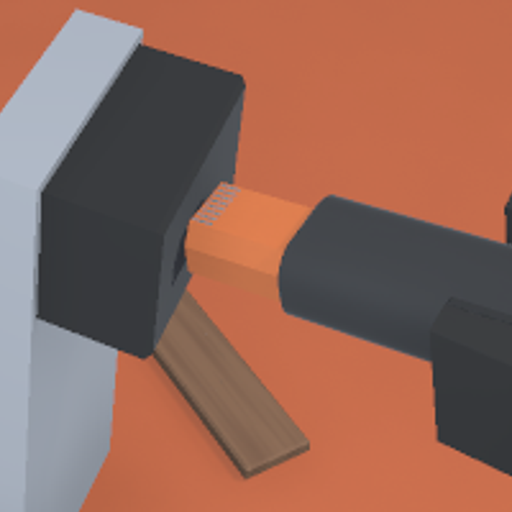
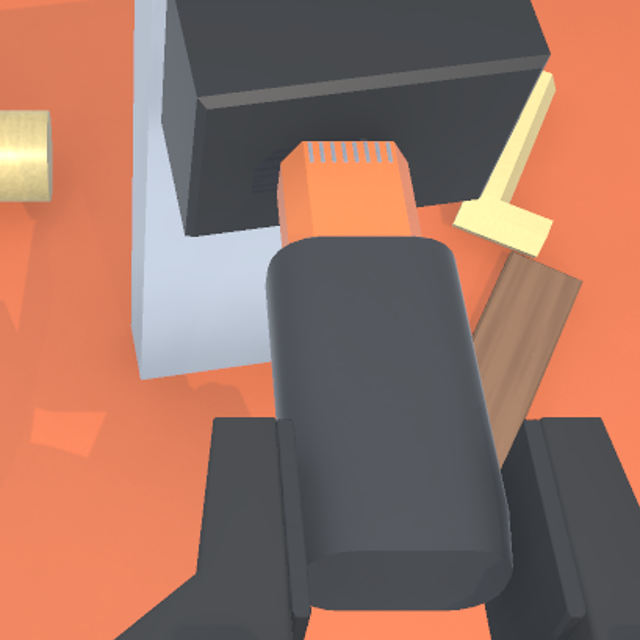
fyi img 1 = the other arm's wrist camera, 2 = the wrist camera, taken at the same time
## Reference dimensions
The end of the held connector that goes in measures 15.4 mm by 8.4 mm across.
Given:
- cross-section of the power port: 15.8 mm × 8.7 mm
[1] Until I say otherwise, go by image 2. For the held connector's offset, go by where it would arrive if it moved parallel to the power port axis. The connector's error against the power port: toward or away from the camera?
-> Toward
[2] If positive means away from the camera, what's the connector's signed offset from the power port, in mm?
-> -0.7 mm
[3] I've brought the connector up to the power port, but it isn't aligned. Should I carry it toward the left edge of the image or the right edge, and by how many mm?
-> The left edge, 3.1 mm
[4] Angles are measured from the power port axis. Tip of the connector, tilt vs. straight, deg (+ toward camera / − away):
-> -14°
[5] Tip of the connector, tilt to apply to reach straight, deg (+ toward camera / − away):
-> 14°
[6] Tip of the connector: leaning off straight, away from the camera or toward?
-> Away
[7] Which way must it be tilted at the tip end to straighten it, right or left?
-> left
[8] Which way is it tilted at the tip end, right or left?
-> right
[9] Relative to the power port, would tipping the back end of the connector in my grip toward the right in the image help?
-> Yes
